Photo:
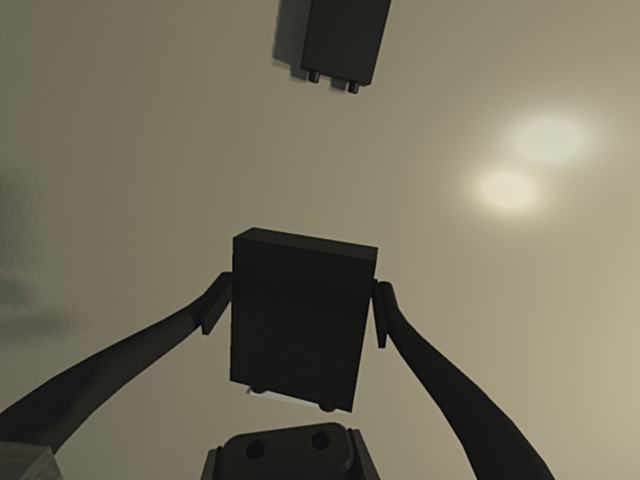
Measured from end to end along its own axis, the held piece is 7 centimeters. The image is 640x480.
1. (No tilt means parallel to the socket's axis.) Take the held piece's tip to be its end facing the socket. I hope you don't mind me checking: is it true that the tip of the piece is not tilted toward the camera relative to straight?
No
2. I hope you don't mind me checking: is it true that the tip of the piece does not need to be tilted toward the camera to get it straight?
Yes
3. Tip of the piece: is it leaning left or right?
Left.
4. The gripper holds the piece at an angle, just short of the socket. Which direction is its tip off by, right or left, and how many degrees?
Left, 5 degrees
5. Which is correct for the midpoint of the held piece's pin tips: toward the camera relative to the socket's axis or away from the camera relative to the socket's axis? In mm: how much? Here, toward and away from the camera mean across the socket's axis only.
toward, 1.4 mm
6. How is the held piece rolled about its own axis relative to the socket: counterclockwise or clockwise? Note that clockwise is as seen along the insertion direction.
clockwise
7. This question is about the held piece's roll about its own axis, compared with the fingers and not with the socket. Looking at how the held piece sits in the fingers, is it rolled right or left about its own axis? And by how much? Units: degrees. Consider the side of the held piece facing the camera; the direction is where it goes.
left, 8°
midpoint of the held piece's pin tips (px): (293, 396)
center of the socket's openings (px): (288, 444)
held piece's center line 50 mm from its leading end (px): (303, 291)
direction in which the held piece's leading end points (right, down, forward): [-0.10, 0.95, 0.28]
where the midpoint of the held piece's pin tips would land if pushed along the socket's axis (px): (293, 446)
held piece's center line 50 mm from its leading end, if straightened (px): (292, 296)
